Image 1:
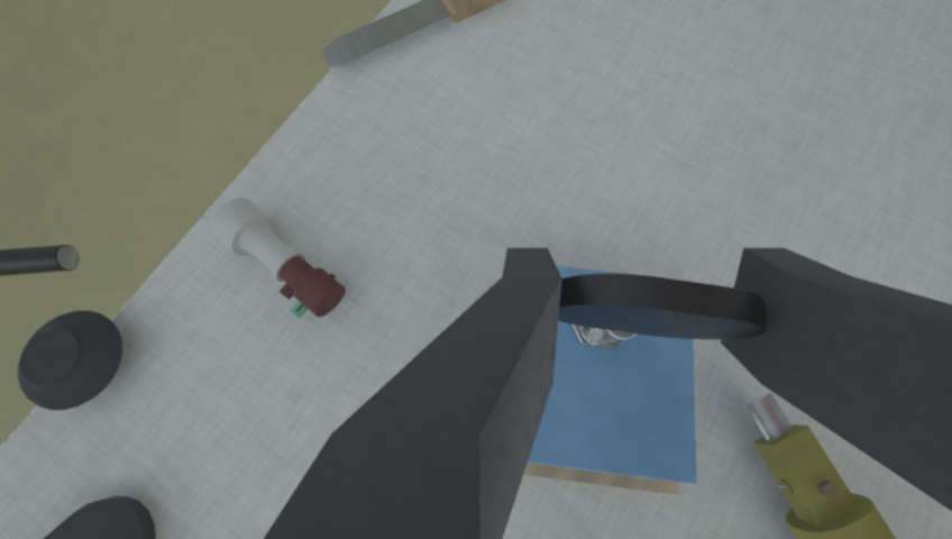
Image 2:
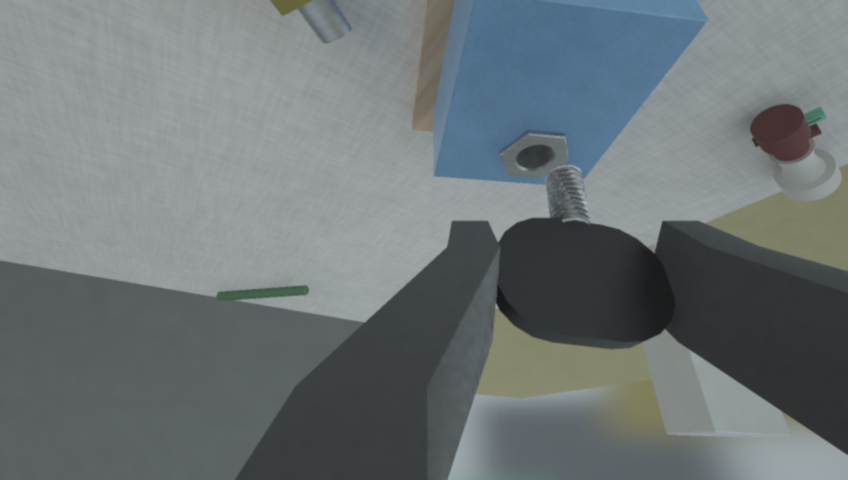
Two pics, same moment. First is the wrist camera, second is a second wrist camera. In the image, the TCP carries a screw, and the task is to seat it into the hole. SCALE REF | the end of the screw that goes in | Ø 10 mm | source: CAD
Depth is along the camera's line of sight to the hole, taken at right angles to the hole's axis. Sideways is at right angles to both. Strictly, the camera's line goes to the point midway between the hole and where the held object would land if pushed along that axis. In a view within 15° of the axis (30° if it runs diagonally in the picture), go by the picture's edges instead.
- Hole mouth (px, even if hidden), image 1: (601, 314)
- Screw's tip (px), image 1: (596, 327)
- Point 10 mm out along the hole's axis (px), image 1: (610, 308)
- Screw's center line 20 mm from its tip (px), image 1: (625, 318)
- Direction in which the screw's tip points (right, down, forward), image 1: [-0.08, 0.25, 0.97]
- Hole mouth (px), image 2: (534, 158)
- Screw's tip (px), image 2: (563, 175)
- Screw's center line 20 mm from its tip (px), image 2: (572, 235)
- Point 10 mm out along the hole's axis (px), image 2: (539, 184)
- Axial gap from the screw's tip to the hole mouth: 11.4 mm
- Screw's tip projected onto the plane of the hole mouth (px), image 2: (556, 145)
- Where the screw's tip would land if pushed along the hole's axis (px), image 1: (586, 333)
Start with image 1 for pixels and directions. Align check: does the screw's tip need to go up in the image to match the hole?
Yes
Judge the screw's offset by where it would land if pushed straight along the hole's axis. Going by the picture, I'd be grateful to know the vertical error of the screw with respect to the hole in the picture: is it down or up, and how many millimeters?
Down, 5.9 mm
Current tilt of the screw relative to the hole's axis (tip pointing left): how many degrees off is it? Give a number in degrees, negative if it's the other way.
4
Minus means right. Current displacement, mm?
4.9 mm
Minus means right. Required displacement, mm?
-4.9 mm
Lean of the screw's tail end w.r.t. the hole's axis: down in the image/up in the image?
Down
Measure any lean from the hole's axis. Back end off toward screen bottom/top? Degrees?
Toward screen bottom, 3°
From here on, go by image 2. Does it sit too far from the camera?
No.
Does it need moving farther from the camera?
Yes.
